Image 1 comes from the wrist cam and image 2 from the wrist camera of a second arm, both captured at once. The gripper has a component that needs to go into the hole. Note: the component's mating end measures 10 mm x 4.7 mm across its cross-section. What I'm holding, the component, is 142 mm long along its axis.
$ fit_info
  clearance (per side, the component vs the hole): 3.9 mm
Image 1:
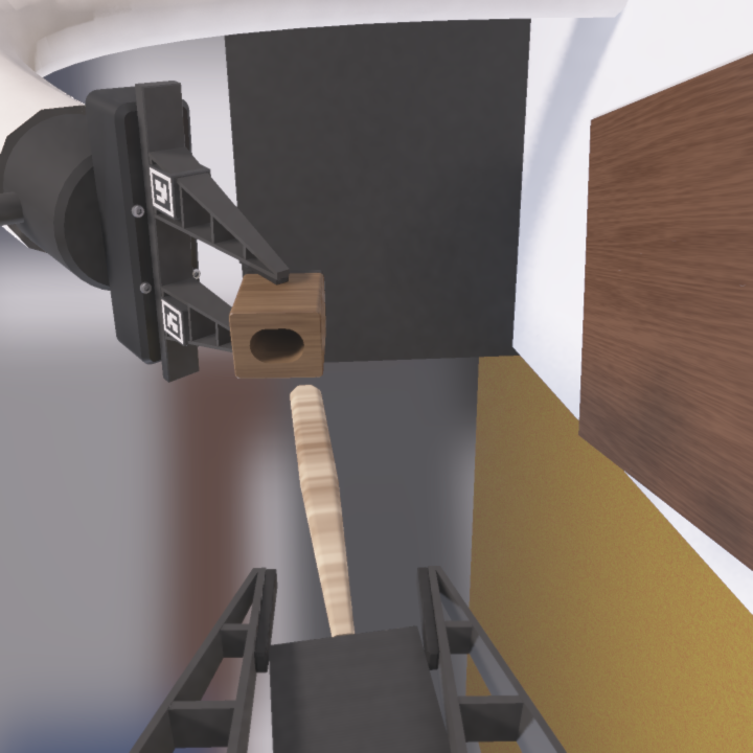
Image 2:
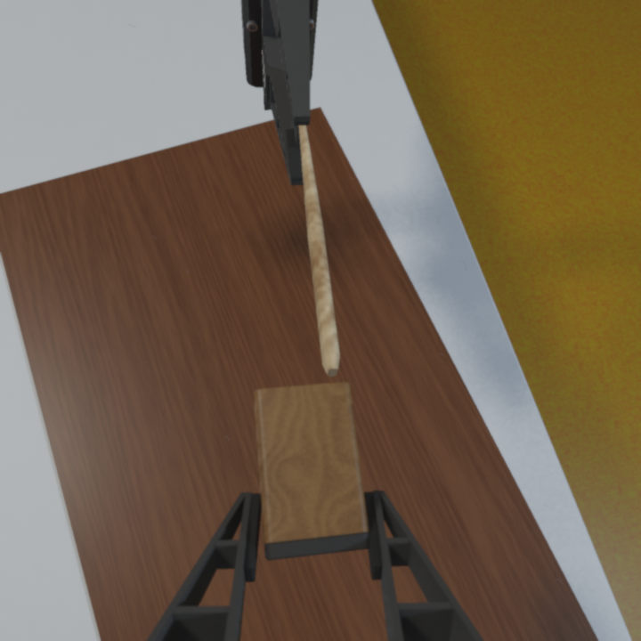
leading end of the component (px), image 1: [304, 388]
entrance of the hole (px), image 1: [277, 346]
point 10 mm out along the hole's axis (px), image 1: [274, 359]
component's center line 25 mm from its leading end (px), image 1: [311, 430]
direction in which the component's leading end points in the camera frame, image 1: [-0.16, -0.48, 0.86]
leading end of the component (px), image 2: [332, 372]
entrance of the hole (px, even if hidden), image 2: [299, 398]
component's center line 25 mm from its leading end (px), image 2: [323, 298]
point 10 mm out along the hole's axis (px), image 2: [295, 363]
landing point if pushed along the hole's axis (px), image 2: [336, 402]
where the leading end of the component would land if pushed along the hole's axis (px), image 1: [306, 375]

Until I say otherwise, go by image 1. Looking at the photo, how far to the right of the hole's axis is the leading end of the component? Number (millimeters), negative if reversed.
11.0

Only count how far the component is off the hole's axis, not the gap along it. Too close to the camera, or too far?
Too far.

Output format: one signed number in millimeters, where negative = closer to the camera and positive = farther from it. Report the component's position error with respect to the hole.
9.4

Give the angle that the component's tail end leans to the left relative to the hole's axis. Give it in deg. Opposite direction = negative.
-7

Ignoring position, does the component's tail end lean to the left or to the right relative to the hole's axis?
right

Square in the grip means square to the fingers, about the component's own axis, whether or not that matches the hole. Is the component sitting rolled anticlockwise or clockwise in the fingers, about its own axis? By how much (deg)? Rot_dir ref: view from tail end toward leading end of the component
1 degree anticlockwise
